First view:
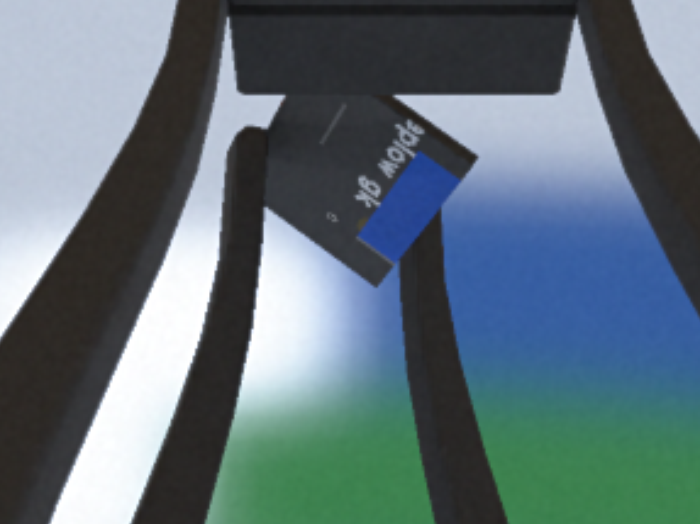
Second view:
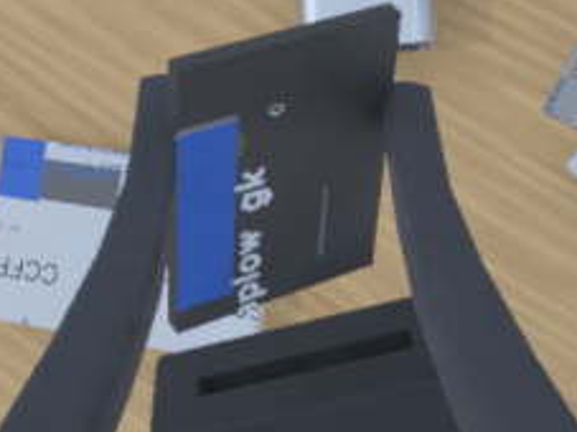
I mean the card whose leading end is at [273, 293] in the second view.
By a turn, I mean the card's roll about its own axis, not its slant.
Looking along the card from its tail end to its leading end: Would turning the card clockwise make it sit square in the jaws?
Yes
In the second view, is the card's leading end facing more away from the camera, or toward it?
Away
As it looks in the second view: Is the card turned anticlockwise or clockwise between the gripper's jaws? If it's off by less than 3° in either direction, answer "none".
Anticlockwise
